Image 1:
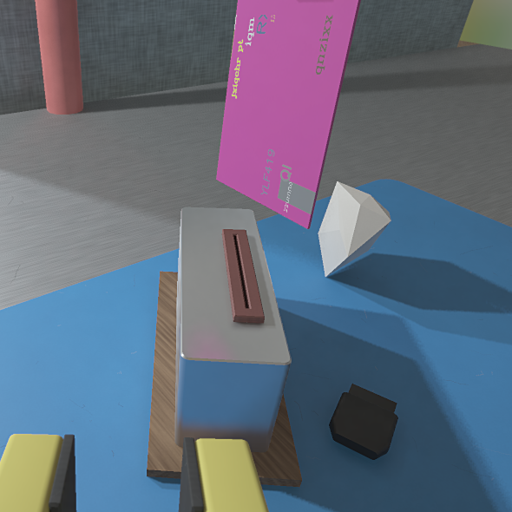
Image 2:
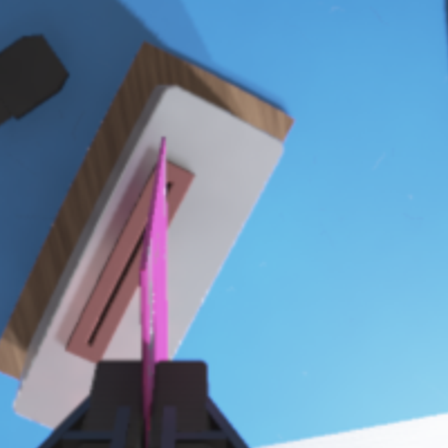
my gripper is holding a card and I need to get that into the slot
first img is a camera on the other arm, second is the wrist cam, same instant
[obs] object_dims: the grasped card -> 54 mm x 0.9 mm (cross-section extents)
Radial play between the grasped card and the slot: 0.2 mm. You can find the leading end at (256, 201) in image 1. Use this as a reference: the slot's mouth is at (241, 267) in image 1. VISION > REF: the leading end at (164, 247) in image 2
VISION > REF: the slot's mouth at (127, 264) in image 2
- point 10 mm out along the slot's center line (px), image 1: (243, 248)
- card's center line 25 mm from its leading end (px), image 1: (268, 130)
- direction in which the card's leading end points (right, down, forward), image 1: [-0.04, 0.89, 0.45]
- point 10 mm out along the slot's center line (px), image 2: (128, 273)
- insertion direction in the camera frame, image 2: [-0.10, -0.41, 0.91]
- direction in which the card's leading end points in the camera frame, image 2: [0.00, -0.51, 0.86]
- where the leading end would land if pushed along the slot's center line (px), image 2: (154, 217)
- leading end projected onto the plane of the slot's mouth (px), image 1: (242, 289)
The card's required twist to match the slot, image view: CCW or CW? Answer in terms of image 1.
CW
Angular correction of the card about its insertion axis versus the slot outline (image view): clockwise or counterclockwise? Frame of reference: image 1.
clockwise
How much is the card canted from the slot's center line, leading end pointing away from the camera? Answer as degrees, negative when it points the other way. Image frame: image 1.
-9
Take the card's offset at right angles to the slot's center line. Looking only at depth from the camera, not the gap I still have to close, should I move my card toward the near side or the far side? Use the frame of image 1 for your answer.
Toward the far side.
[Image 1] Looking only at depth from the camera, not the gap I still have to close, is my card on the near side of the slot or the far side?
It's on the near side.
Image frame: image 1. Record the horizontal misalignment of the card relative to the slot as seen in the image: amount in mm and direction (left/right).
2 mm right
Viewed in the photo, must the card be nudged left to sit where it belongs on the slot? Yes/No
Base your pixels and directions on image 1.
Yes
